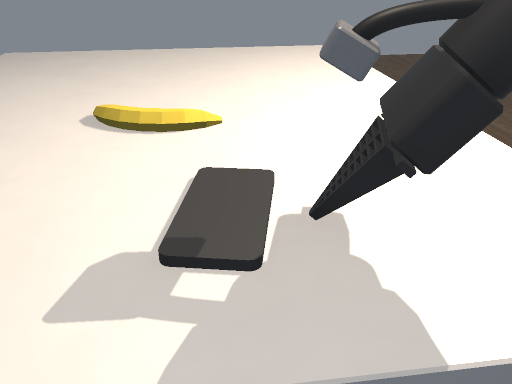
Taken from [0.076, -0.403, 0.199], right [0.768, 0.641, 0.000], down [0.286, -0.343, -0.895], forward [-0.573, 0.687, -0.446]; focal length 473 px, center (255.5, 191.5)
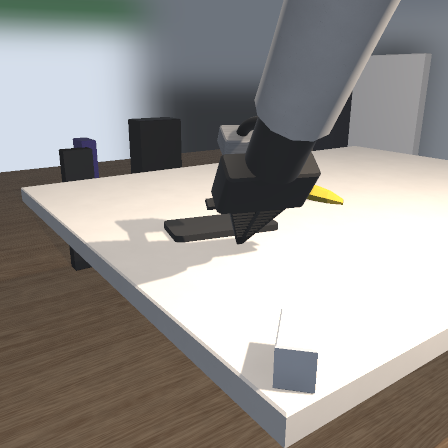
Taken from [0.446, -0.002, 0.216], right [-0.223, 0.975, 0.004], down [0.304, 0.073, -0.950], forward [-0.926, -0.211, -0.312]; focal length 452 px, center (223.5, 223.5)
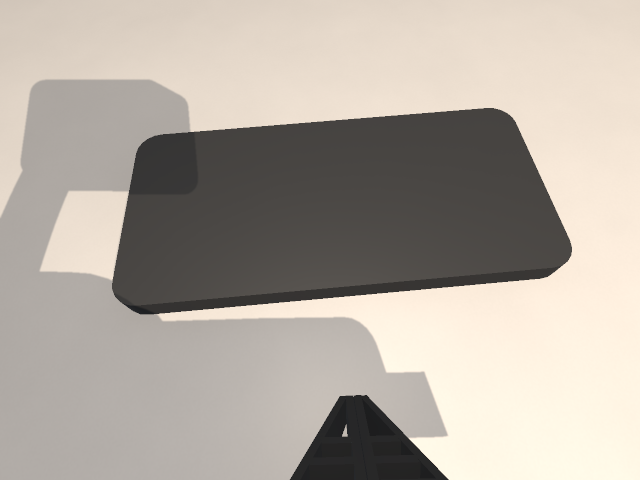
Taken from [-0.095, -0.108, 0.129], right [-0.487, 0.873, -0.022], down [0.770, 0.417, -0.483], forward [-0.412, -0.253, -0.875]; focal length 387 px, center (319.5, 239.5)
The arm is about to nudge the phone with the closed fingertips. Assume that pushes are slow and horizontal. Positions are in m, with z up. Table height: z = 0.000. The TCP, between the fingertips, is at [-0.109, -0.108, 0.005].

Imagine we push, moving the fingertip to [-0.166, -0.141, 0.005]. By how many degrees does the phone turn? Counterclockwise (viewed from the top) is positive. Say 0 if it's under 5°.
0

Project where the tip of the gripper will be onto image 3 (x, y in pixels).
[341, 217]

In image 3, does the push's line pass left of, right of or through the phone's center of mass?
Through it
